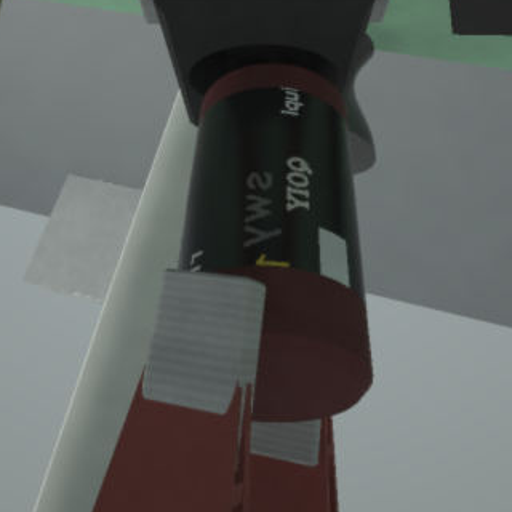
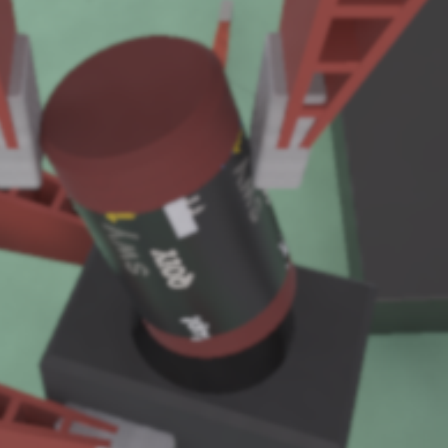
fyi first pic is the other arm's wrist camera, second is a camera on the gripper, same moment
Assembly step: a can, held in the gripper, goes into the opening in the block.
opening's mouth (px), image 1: [263, 80]
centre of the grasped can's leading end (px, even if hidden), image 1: [273, 110]
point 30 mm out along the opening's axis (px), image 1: [264, 196]
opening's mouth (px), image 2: [211, 318]
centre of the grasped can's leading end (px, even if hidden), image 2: [218, 292]
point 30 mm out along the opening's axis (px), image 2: [220, 245]
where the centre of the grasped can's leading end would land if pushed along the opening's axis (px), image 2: [216, 311]
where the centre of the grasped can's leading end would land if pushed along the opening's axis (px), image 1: [273, 81]
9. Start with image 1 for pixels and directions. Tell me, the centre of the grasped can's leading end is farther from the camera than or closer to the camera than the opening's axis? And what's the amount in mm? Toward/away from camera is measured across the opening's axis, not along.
farther, 0.6 mm
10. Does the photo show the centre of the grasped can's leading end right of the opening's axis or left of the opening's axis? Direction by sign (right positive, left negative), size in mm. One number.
2.4
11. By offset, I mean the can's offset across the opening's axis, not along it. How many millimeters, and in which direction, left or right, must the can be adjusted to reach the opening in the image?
2.4 mm, left
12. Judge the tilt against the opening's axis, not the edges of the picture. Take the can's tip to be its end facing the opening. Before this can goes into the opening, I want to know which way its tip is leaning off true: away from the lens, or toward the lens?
Away from the lens
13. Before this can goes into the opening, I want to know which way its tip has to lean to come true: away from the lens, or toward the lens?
Toward the lens
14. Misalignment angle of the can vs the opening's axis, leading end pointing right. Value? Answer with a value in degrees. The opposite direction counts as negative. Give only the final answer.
2
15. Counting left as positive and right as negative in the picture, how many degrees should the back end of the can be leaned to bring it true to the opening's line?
-2°
